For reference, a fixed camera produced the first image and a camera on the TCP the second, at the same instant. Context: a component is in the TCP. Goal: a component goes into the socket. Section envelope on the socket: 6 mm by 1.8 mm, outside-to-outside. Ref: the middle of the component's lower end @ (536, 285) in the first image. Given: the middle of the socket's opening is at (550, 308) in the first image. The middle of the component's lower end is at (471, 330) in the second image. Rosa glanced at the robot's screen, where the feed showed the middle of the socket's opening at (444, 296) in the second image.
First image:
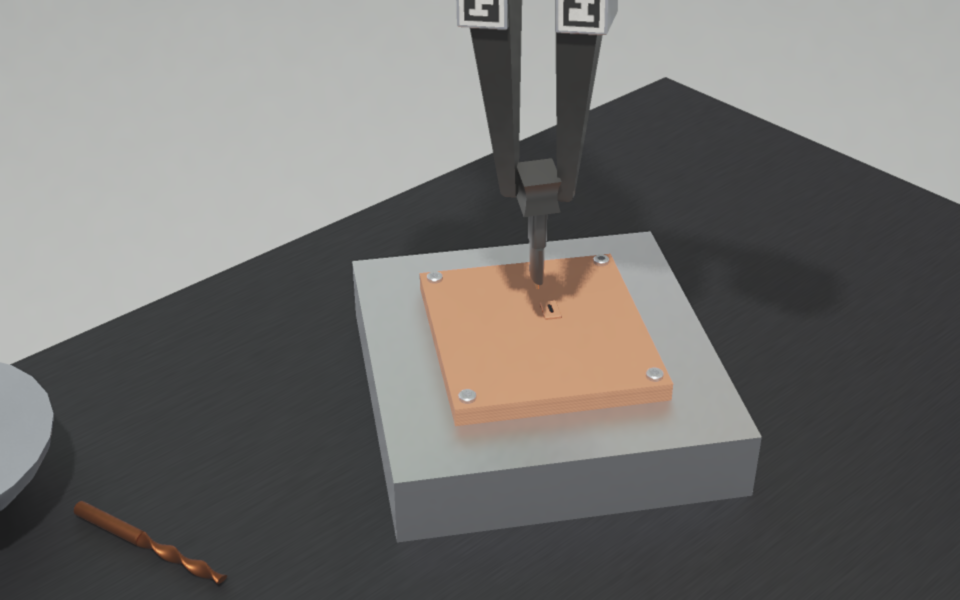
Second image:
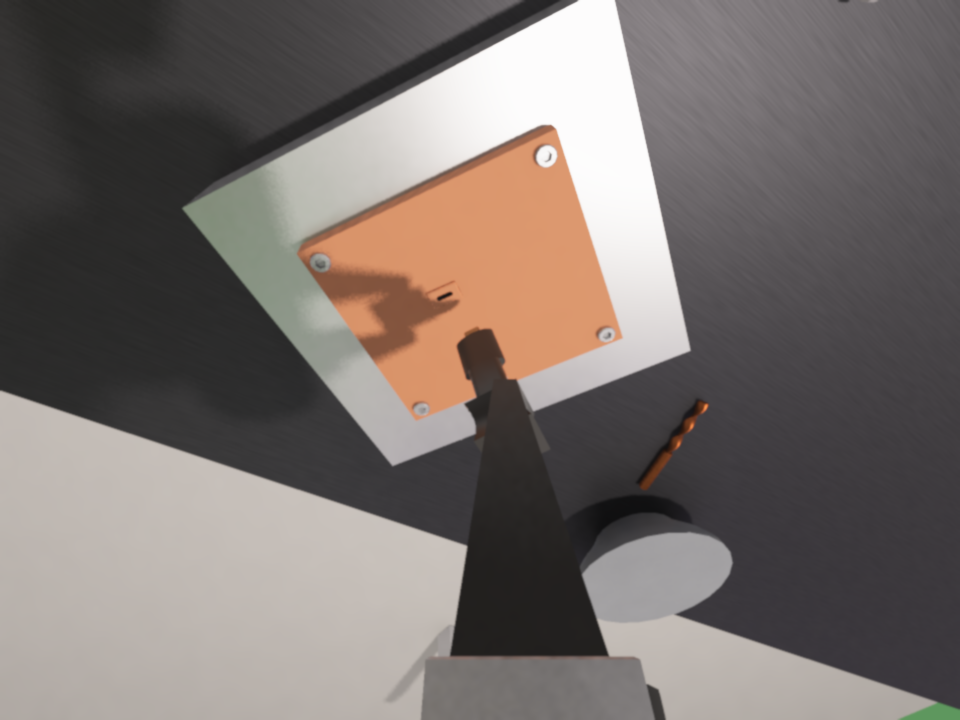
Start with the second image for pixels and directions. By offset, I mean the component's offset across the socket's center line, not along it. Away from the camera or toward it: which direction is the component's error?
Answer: Away from the camera.
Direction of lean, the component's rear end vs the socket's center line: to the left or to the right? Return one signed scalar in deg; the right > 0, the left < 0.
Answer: 6
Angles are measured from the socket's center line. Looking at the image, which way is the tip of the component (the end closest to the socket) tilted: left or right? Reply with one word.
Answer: left
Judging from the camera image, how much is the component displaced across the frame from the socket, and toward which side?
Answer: 7.5 mm toward the right
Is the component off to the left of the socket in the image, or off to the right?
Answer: It's off to the right.
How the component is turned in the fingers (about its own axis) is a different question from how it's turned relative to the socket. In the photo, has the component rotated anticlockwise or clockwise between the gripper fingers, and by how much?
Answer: It has rotated 24° anticlockwise between the fingers.
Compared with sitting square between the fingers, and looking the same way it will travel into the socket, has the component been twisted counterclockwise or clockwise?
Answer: counterclockwise
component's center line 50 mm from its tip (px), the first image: (538, 178)
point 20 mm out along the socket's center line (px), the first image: (552, 266)
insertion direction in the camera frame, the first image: [0.00, 0.82, 0.58]
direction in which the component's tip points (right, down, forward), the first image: [0.02, 0.75, 0.66]
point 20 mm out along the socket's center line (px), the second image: (447, 326)
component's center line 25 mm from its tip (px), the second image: (488, 376)
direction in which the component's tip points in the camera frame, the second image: [-0.20, -0.55, 0.81]
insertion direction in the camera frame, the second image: [-0.09, -0.57, 0.82]
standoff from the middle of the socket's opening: 15.7 mm
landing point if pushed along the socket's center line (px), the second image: (467, 306)
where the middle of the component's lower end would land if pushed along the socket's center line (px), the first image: (535, 318)
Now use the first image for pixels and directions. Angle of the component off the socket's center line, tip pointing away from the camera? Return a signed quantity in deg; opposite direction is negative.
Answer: 6
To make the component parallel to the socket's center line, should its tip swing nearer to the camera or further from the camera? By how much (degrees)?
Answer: nearer, 6 degrees
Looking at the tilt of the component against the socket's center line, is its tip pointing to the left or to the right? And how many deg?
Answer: right, 1 degree
